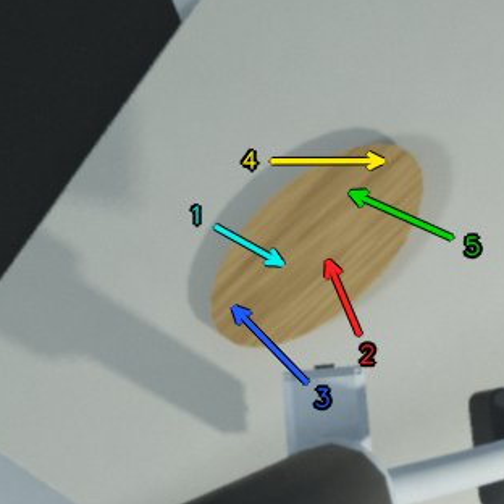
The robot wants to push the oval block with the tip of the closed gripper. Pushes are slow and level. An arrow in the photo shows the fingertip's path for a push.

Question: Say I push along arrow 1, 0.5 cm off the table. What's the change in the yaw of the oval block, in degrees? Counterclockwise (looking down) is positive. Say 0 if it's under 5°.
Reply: 21
